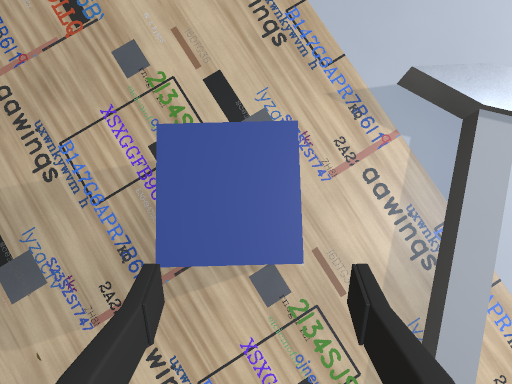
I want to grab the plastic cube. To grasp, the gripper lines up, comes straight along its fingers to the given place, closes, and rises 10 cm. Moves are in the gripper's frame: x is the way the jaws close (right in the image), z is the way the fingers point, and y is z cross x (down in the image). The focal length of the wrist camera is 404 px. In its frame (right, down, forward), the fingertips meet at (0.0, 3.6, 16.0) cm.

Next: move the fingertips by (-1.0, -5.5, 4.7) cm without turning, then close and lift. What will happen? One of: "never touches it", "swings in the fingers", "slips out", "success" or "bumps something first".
success

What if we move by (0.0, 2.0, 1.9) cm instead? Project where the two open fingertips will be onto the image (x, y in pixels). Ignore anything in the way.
(175, 290) and (336, 291)

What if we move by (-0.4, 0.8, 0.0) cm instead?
(154, 299) and (336, 299)

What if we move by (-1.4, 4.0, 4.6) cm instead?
(161, 284) and (297, 285)

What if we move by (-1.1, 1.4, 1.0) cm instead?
(144, 292) and (314, 292)
